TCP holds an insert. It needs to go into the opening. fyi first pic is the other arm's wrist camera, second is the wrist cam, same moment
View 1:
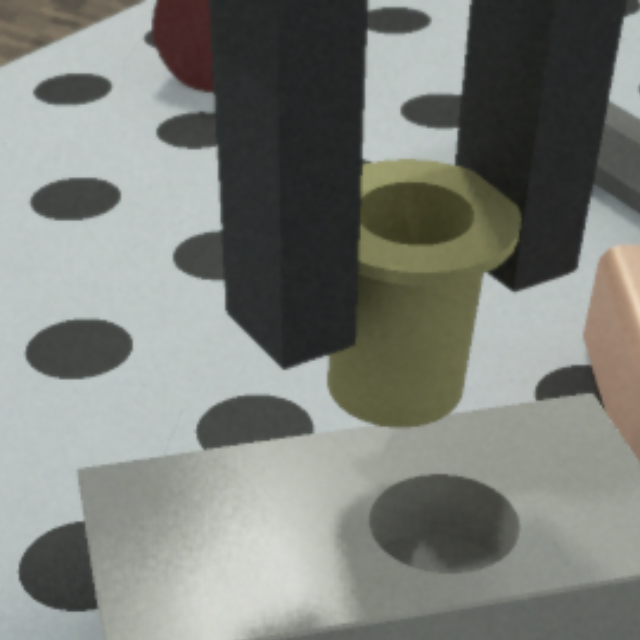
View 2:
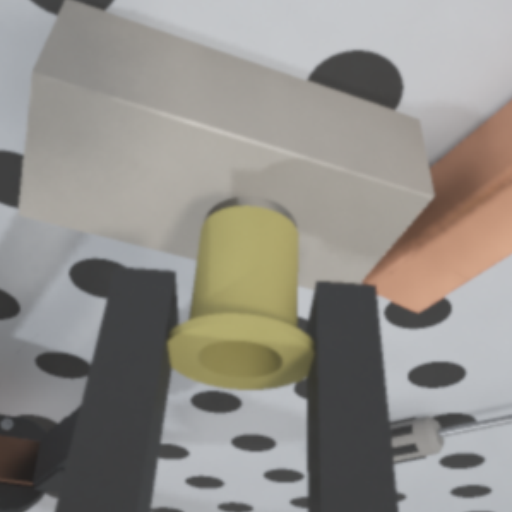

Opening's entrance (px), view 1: (444, 521)
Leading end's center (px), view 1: (395, 383)
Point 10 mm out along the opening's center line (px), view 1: (450, 474)
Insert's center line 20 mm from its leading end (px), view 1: (407, 276)
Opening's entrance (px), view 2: (250, 228)
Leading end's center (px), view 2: (249, 237)
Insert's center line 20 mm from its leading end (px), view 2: (243, 314)
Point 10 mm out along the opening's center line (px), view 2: (248, 258)
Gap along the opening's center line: 17.2 mm
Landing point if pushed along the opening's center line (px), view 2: (253, 183)
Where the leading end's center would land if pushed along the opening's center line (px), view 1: (388, 466)
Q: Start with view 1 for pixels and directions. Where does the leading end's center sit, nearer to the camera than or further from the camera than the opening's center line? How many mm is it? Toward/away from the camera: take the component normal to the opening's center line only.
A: Further, 13.5 mm
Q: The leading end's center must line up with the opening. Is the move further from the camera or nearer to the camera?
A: Nearer
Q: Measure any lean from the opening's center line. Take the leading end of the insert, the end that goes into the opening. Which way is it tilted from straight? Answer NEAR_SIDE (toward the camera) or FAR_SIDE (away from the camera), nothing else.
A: FAR_SIDE
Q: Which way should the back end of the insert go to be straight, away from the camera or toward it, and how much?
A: Away from the camera, 3.1 degrees.
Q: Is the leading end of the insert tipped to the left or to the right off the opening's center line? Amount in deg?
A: Left, 2.0°
